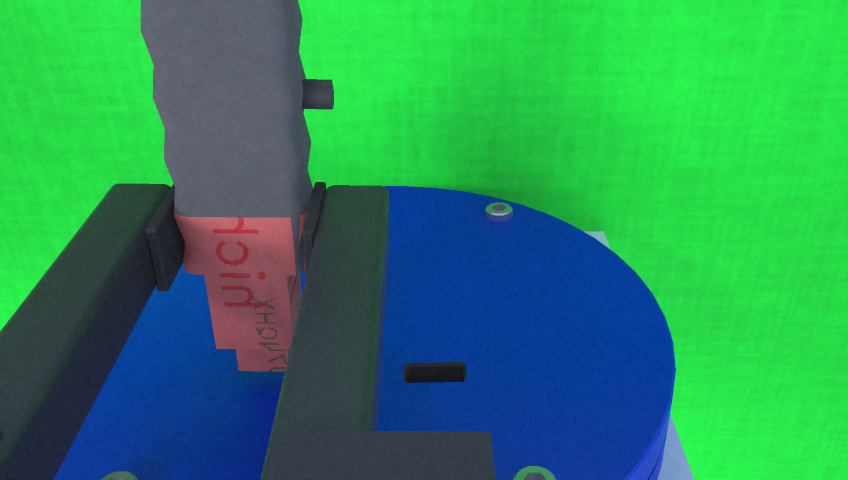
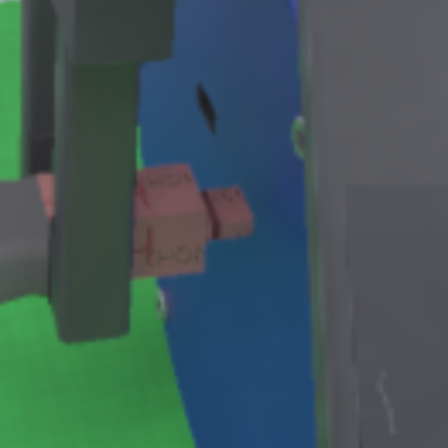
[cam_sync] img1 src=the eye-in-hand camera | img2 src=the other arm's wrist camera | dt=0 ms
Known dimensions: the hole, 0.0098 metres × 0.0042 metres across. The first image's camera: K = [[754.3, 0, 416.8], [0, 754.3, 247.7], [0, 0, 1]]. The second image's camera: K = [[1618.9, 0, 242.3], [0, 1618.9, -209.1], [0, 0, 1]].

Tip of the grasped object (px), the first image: [266, 365]
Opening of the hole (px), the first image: [434, 372]
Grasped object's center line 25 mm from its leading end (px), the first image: [250, 239]
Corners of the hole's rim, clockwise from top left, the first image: [406, 364], [463, 363], [463, 379], [405, 381]
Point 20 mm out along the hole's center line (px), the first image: [429, 273]
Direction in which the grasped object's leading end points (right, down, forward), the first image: [-0.01, 0.85, 0.52]
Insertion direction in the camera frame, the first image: [0.05, 0.86, 0.51]
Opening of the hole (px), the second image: [206, 107]
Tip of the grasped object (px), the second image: [245, 210]
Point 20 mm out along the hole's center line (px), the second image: [93, 123]
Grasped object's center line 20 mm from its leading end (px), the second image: [120, 225]
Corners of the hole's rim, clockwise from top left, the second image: [198, 81], [215, 113], [214, 134], [197, 102]
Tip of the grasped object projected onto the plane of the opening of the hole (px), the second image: [260, 208]
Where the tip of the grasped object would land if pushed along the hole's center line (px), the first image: [268, 377]
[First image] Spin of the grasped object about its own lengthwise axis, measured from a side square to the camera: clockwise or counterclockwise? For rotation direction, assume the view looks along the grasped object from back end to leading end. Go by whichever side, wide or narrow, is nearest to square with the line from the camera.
Clockwise
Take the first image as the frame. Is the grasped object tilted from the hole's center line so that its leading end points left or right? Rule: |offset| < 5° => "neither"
neither
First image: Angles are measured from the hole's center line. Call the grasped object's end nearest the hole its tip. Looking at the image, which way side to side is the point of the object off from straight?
Left
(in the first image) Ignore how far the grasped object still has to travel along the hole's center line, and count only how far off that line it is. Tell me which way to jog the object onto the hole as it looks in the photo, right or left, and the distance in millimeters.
Right, 28.2 millimeters
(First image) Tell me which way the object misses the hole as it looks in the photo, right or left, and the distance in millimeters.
Left, 28.2 millimeters
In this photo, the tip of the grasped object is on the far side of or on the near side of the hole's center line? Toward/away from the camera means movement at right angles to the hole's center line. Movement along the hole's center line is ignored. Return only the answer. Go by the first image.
Far side
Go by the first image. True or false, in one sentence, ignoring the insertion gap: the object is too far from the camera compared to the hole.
True, it is too far from the camera.
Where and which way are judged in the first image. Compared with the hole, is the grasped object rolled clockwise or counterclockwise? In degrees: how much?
2° counterclockwise
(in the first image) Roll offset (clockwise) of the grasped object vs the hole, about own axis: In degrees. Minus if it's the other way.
-2
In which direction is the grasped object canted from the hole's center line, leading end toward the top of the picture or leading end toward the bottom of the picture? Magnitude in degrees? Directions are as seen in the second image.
2° down
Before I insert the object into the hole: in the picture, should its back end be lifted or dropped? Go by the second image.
Dropped
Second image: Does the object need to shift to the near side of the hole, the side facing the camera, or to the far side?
far
